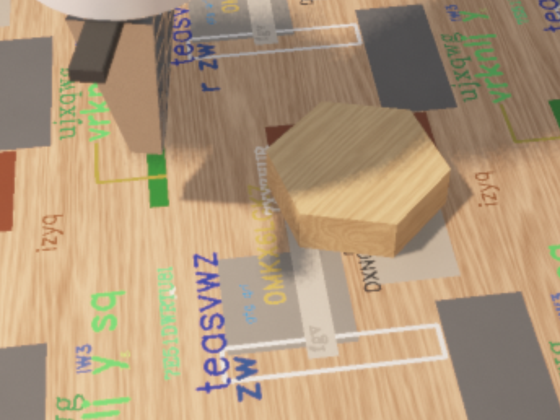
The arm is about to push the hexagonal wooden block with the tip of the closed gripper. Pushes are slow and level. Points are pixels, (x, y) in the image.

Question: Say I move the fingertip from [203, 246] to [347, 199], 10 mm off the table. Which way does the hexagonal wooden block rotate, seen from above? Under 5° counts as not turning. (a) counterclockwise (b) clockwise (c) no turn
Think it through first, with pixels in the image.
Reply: In the image, it goes mostly right.
The center of mass is at [356, 176].
The push's line passes below the center of mass.
Pushing right, below the center of mass, turns it counterclockwise.
Answer: a
